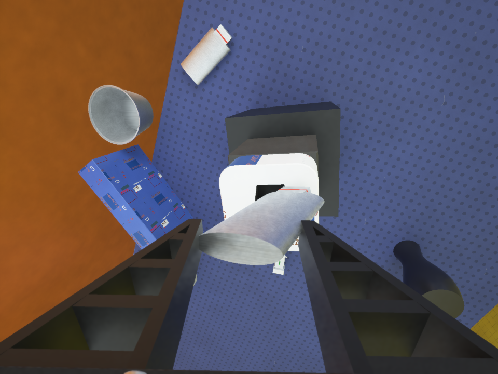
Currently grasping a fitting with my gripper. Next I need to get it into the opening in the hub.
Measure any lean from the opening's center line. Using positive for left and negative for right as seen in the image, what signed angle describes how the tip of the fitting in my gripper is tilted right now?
-15.9°

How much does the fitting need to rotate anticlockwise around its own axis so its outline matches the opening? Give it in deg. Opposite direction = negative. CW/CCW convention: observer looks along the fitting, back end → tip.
-2.8

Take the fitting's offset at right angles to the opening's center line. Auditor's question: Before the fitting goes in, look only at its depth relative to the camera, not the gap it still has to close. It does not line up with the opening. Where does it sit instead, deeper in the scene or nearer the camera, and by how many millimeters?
Nearer the camera, 4 mm

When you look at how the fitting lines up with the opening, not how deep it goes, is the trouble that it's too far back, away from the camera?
No

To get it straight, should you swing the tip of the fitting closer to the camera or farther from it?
closer

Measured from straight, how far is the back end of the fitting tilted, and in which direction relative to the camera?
3.3°, toward the camera
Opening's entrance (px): x=270, y=194
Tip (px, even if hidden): x=297, y=195
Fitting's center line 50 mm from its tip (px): x=259, y=227
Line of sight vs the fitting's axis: 22.9°
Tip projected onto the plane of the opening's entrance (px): x=297, y=193
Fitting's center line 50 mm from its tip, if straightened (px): x=291, y=244
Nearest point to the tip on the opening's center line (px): x=270, y=196
